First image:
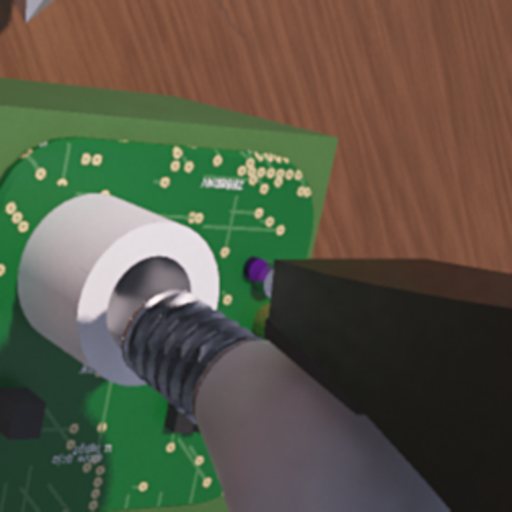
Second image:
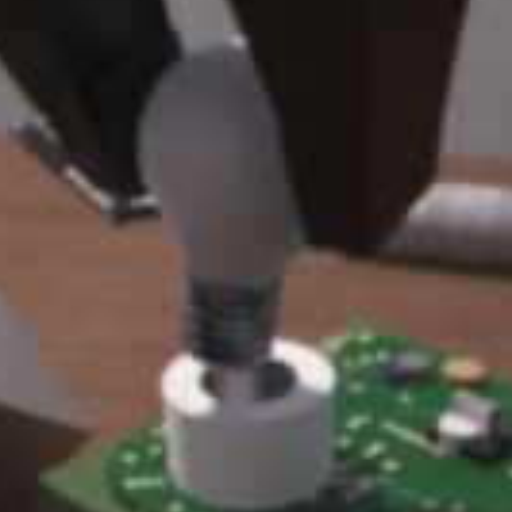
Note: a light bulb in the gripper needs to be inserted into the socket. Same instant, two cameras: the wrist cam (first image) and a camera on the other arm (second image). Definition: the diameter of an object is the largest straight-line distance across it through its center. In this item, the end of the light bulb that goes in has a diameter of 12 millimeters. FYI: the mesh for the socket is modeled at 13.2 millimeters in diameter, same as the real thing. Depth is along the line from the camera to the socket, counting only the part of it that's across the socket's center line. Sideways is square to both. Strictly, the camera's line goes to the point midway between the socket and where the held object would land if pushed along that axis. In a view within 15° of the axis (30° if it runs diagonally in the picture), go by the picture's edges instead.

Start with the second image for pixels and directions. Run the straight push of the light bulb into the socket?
Not yet. Swing the light bulb's tail end 8 degrees left and 3 degrees away from the camera, pivoting on its leading end. Shift the light bulb 3 mm right and 3 mm away from the camera. Then slide it straight in.
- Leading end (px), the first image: [159, 330]
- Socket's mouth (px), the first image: [150, 305]
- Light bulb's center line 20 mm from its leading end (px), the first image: [301, 435]
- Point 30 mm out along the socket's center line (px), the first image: [361, 421]
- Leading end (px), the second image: [226, 347]
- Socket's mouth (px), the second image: [248, 378]
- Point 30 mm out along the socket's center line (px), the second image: [238, 158]
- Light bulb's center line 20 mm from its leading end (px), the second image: [242, 201]
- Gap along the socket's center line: 6 mm
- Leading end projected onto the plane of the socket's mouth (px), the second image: [228, 392]
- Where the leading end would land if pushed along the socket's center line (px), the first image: [122, 309]
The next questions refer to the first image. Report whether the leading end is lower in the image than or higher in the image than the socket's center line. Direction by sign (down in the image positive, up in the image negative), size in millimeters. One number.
2
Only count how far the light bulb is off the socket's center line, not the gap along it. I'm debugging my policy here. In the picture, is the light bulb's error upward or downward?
Downward
